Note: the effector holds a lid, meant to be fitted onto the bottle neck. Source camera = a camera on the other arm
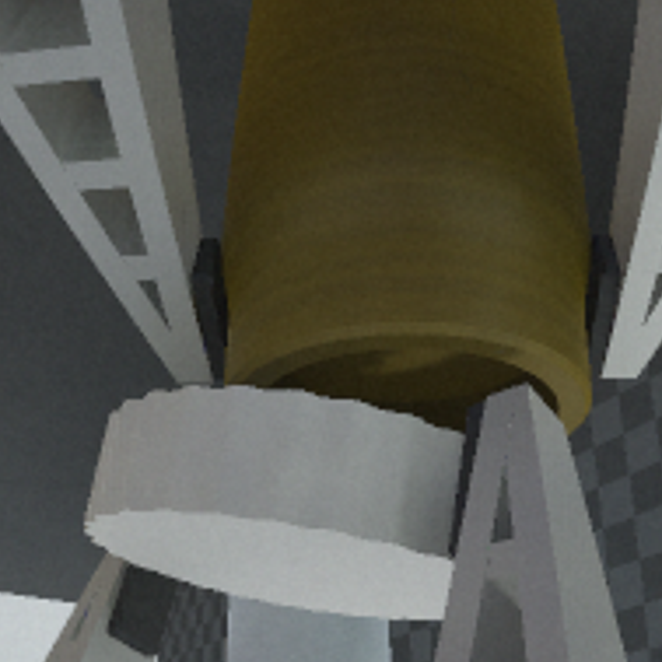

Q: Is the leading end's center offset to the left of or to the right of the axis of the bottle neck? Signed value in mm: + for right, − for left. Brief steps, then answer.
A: Leading end at (316, 472), bottle neck at (407, 418)
Gap along the axis ≈ 4.1 mm
Pushed straight on, it lands at (317, 436)
Its miss has a component of 90.2 px left
Scale that way ≈ 9.39 px/mm
Offset = 90.2 / 9.39 = 9.6 mm
Final answer: -9.6
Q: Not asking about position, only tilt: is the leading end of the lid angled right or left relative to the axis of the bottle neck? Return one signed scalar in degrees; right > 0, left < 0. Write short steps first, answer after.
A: Leading end at (316, 472)
10 mm back along its center line: (300, 562)
If it were straight, that would be at (314, 562)
The difference has a component of 13.7 px left
At about 9.58 px/mm, that's 13.7 / 9.58 = 1.4 mm
Its back end leans asin(1.4 / 10) = 8° that way, so its leading end points right
Final answer: 8
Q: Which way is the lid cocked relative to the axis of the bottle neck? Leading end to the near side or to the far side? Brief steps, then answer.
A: If it were straight, the lid would be seen about 70° from end-on
It's seen about 73° from end-on
Its back end leans 73 - 70 = 3° to the far side, so its leading end points to the near side
Final answer: near side
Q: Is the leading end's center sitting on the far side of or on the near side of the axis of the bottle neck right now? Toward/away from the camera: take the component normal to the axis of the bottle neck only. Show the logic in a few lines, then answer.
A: Leading end at (316, 472), bottle neck at (407, 418)
Gap along the axis ≈ 4.1 mm
Pushed straight on, it lands at (317, 436)
Its miss has a component of 18.6 px to the far side
Scale that way ≈ 3.65 px/mm
Offset = 18.6 / 3.65 = 5.1 mm
Final answer: far side
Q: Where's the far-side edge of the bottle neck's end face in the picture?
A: (400, 478)
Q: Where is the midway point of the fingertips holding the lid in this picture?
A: (307, 483)
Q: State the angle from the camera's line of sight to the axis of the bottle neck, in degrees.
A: 67
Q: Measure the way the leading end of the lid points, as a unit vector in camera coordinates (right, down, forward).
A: [0.13, -0.93, 0.36]
